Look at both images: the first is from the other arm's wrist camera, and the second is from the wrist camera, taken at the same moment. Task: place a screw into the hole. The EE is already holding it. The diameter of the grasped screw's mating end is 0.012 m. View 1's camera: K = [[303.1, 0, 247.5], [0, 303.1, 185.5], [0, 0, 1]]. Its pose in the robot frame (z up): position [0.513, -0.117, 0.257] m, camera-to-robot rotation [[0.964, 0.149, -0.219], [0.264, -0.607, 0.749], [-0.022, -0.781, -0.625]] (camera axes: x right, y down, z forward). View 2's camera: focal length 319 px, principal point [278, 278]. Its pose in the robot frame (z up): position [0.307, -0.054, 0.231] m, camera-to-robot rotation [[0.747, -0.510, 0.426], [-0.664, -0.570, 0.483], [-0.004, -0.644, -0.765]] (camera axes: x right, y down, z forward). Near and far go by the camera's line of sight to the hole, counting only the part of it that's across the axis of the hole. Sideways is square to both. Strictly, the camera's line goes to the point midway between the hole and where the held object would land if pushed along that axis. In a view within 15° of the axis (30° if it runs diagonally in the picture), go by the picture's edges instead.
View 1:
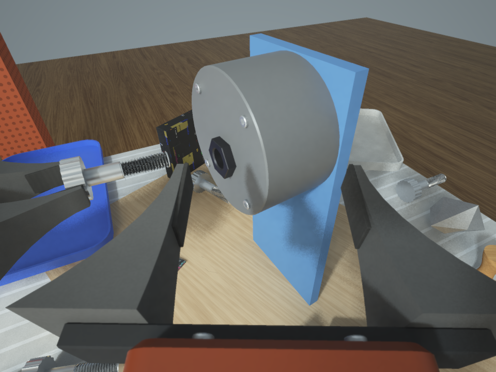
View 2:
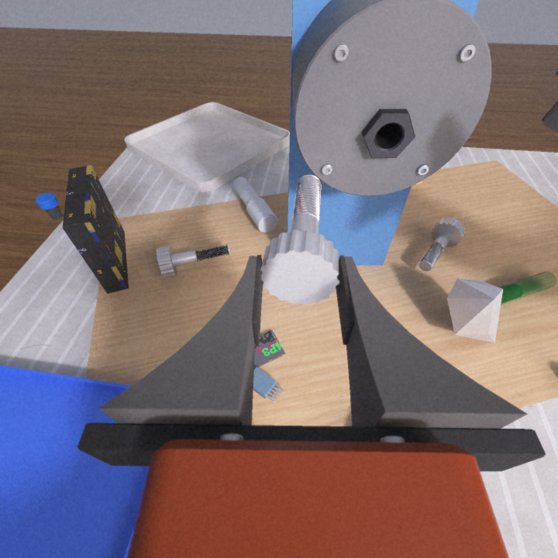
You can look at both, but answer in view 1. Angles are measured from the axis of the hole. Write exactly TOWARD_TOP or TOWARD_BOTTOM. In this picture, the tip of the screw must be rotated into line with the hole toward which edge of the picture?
TOWARD_TOP
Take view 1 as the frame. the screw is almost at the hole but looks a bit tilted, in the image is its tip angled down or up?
its tip is angled down.
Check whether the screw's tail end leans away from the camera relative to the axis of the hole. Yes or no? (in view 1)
Yes
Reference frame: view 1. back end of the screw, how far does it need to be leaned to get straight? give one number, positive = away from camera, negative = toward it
-4°
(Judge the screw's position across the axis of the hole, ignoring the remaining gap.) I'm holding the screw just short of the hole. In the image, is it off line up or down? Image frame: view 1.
up
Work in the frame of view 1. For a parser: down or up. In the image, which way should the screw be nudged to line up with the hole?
down
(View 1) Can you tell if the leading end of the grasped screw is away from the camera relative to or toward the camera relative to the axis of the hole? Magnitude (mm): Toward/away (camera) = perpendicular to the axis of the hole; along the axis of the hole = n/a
Away, 41 mm
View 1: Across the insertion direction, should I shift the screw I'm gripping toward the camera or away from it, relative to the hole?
I should shift it toward the camera.
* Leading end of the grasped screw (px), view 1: [168, 159]
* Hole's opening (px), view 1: [217, 159]
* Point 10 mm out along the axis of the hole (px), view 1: [202, 164]
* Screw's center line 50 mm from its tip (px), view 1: [91, 176]
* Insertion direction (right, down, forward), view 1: [0.85, -0.35, 0.40]
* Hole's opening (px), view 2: [389, 137]
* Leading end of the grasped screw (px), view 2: [309, 184]
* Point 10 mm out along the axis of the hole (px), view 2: [393, 147]
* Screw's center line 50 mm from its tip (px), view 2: [301, 254]
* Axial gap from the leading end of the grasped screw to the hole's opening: 20 mm
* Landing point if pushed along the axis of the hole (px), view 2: [307, 163]
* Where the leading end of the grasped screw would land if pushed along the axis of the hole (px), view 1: [193, 150]
